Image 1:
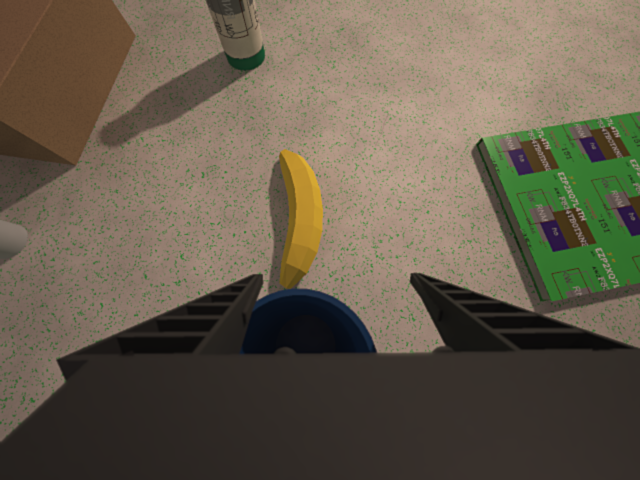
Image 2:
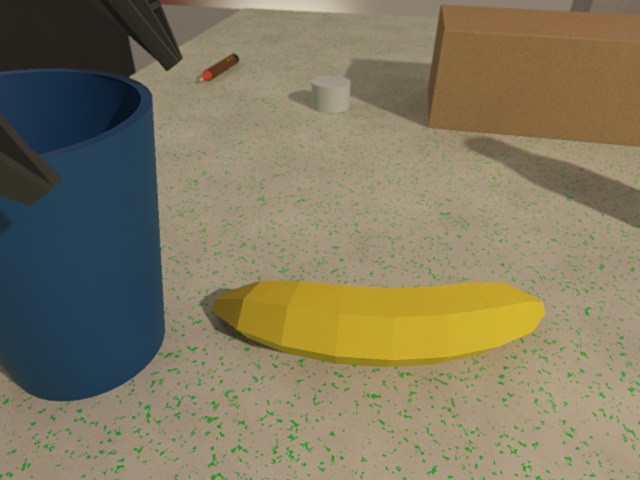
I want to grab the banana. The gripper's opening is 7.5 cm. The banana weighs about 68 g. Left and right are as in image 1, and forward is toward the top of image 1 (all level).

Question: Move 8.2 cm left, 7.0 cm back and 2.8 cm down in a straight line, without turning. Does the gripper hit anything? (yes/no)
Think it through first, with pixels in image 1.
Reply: Path of the gripper's tip: (336, 277) to (184, 414)
Height above the table: 10.7 cm to 7.9 cm
After 3.3 cm, a finger hits the cup at (362, 324).
Answer: yes
